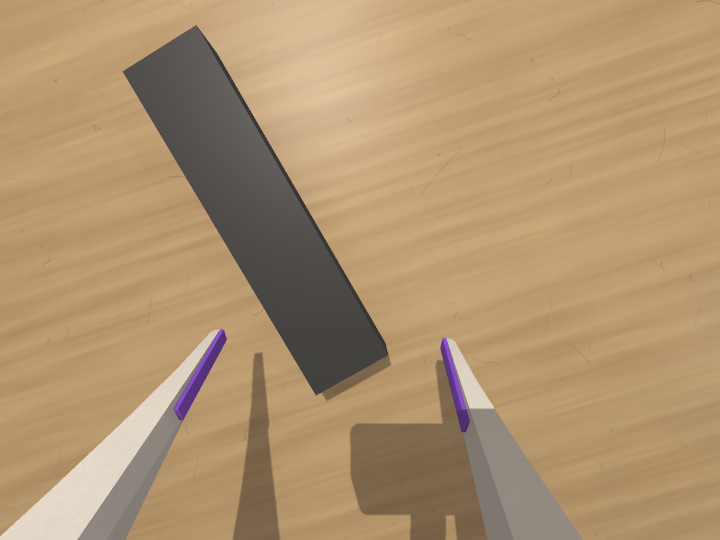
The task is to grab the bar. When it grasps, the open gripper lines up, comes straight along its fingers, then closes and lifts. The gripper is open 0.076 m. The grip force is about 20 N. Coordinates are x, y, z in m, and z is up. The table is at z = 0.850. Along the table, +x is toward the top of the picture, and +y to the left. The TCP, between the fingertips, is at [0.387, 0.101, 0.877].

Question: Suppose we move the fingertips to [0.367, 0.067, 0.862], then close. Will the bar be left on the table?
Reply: Yes.

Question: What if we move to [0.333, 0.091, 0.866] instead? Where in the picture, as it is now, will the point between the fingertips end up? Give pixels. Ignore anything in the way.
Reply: [360, 464]

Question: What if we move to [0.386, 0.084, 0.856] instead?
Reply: [379, 328]

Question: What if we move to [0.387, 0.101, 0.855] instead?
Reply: [338, 323]

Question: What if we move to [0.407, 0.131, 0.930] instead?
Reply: [130, 308]

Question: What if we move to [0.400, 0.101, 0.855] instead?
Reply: [338, 294]

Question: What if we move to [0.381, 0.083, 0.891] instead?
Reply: [386, 371]
